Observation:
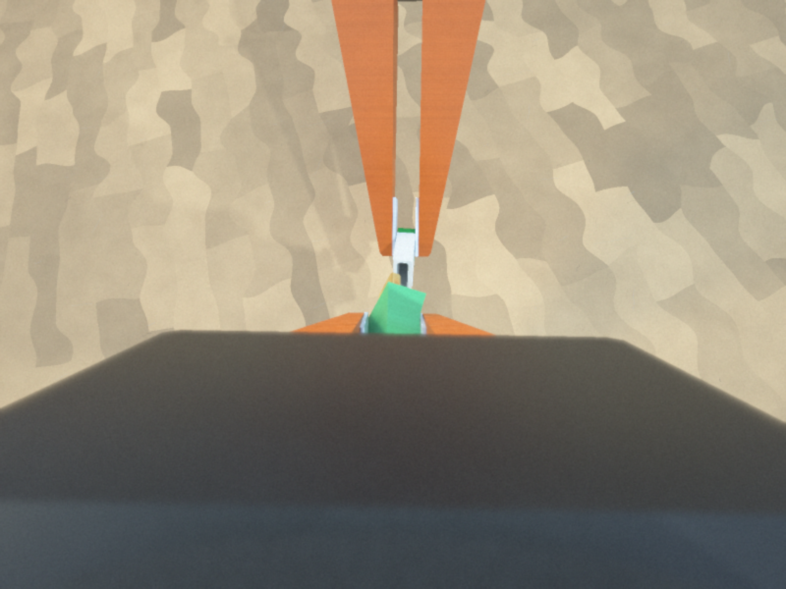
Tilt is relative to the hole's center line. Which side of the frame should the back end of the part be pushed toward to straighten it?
Left
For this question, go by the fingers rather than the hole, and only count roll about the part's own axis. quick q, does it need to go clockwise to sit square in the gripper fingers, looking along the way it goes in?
no
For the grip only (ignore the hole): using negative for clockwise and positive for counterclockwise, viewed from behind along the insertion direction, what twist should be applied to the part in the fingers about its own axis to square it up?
22°
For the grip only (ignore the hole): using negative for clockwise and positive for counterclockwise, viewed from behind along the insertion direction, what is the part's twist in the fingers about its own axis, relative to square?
-22°
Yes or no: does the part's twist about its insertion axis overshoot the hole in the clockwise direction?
Yes
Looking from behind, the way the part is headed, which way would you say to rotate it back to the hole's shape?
Counterclockwise.
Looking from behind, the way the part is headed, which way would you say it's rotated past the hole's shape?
Clockwise.
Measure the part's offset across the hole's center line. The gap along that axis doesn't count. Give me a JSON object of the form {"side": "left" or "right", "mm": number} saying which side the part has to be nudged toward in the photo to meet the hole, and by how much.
{"side": "right", "mm": 5}
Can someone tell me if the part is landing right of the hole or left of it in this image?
It's landing left of it.
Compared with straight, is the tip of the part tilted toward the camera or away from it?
The tip is tilted 2° toward the camera.
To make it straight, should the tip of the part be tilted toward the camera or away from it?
The tip should be tilted 2° away from the camera.
